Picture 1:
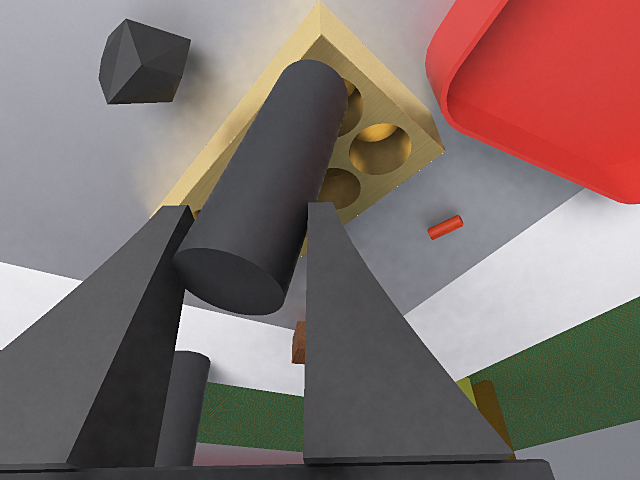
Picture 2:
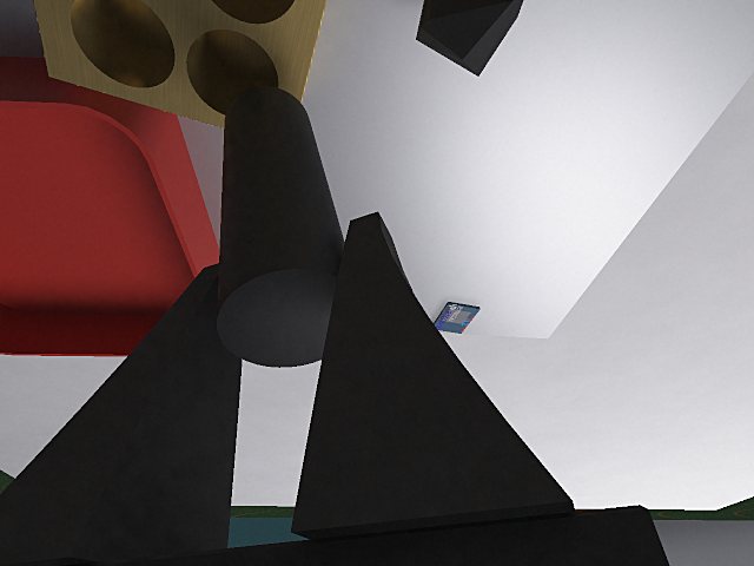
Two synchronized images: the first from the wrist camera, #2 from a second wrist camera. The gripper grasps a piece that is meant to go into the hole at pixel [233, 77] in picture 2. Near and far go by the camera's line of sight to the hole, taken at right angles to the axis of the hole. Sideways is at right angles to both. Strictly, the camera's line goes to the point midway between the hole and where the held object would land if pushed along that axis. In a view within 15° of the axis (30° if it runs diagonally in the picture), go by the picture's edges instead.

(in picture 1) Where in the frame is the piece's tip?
(312, 96)
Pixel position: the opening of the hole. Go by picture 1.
(329, 109)
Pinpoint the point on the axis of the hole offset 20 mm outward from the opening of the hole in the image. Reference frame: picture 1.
(330, 136)
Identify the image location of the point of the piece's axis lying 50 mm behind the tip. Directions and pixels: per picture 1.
(273, 183)
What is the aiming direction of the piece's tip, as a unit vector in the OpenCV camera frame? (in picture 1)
[0.22, -0.75, 0.62]
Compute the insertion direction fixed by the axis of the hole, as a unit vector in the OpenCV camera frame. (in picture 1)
[-0.02, -0.76, 0.65]
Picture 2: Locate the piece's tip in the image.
(268, 129)
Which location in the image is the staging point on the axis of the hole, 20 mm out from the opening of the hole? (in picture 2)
(220, 108)
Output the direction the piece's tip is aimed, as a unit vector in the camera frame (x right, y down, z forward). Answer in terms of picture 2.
[-0.23, -0.68, 0.70]
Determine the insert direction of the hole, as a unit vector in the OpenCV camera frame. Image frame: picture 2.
[-0.02, -0.77, 0.64]
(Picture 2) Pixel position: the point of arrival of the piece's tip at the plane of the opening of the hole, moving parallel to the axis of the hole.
(274, 106)
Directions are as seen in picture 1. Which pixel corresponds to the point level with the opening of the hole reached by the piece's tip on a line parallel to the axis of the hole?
(312, 77)
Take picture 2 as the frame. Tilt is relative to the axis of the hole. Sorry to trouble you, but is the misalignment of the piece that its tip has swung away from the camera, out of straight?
Yes
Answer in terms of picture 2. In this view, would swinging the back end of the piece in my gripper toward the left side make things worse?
No
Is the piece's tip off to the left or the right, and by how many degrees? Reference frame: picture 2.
The left, 8°
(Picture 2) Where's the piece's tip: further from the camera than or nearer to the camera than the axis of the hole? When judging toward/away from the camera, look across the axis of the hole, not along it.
Further
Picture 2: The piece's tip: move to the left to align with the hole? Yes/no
Yes
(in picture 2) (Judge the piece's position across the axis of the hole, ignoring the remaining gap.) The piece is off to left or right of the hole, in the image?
Right
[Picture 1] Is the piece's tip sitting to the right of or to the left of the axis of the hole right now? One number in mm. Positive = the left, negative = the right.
6.7
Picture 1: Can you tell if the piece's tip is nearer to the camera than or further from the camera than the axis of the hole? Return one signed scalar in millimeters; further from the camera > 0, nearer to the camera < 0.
-14.2
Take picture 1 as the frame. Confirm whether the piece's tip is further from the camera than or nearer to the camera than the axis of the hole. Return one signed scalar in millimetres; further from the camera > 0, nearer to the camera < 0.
-14.2
